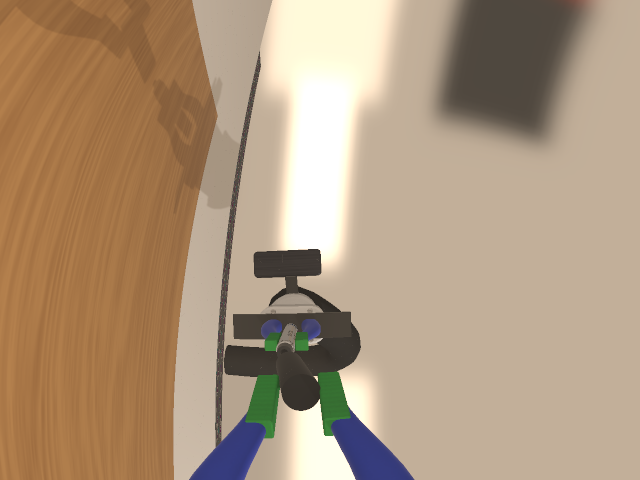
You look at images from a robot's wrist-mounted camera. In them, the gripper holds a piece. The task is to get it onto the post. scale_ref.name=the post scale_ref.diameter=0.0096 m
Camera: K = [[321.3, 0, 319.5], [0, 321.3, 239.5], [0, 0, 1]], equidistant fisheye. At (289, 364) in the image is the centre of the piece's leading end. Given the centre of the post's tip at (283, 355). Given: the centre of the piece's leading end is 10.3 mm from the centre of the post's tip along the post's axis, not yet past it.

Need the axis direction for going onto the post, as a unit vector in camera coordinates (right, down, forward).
[-0.05, 0.13, 0.99]

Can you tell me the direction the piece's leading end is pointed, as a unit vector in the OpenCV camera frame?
[-0.17, 0.20, 0.97]

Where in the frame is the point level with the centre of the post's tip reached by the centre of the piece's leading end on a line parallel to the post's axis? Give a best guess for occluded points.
(290, 359)

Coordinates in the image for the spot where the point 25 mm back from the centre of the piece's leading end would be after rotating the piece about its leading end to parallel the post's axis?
(286, 378)

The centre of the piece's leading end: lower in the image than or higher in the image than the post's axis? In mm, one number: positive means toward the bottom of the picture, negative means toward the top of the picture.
3

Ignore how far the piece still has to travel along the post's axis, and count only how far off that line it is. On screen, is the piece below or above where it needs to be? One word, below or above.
below

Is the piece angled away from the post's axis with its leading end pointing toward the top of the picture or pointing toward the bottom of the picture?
down

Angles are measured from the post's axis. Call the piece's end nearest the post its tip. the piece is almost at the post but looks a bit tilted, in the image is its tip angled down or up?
its tip is angled down.

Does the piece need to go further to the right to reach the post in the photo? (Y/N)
N

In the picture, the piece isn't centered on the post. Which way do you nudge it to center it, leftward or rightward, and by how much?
Leftward, 3 mm
